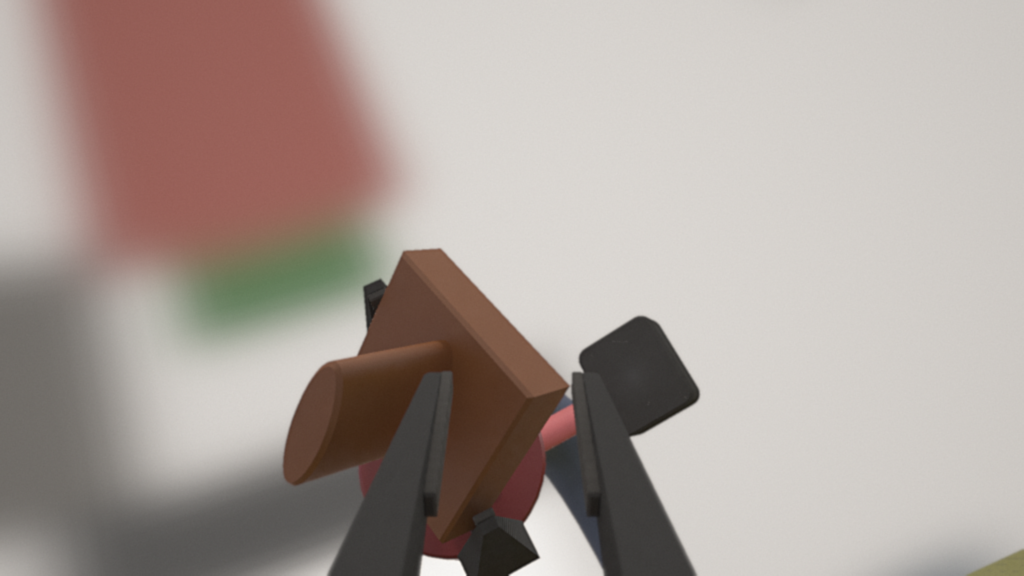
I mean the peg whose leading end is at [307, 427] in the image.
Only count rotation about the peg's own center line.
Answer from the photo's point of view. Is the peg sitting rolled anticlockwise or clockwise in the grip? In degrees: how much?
anticlockwise, 17 degrees

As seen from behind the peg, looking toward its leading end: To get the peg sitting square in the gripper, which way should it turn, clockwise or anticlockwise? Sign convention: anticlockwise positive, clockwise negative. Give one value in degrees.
+17

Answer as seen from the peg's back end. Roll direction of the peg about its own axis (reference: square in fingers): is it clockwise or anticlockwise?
clockwise

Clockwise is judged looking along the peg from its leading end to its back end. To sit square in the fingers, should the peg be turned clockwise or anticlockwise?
clockwise
